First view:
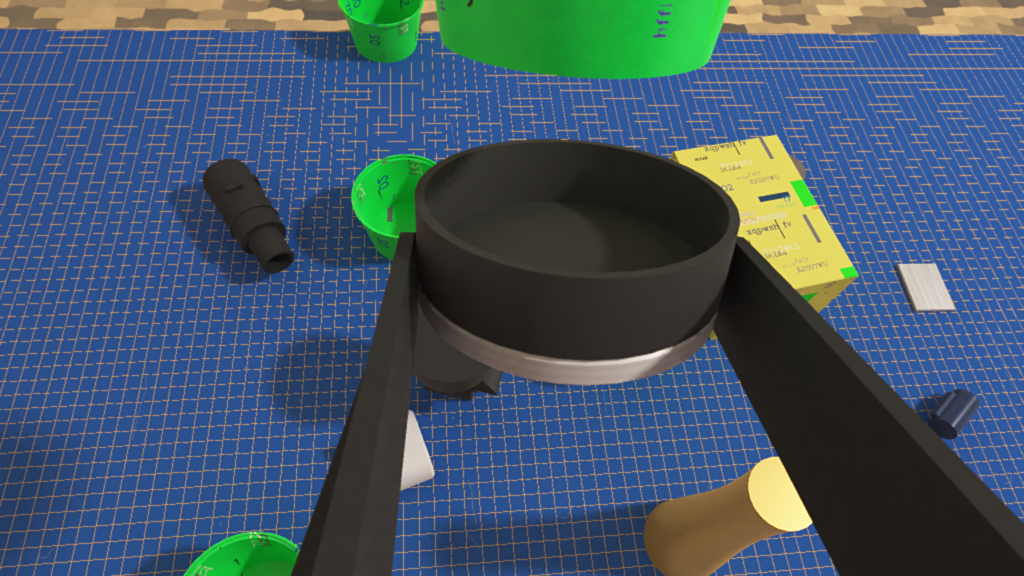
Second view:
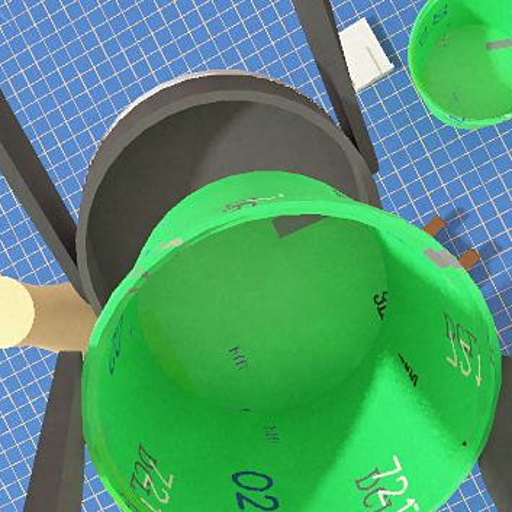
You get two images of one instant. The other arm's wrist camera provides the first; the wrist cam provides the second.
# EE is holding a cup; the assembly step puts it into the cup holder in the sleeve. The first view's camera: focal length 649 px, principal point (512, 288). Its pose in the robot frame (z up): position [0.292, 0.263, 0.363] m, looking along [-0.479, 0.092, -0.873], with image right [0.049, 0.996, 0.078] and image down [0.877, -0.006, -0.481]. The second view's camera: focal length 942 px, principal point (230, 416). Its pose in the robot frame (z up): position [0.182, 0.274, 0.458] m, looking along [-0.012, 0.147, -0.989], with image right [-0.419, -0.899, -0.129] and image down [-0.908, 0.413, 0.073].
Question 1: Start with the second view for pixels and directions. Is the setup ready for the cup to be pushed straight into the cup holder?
Yes. It's lined up and straight, so push it straight in.
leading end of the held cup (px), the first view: (574, 42)
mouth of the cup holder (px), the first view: (575, 194)
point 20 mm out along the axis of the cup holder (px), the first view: (585, 97)
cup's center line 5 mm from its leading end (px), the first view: (576, 13)
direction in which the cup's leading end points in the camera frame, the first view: [-0.05, 0.84, 0.54]
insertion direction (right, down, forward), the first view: [-0.04, 0.84, 0.54]
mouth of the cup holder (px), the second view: (232, 250)
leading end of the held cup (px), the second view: (262, 300)
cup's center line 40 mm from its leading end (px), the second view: (292, 405)
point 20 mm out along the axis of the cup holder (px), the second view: (241, 285)
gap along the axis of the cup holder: 29.9 mm
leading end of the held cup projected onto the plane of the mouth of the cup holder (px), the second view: (246, 245)
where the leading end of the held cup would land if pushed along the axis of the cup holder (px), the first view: (560, 193)
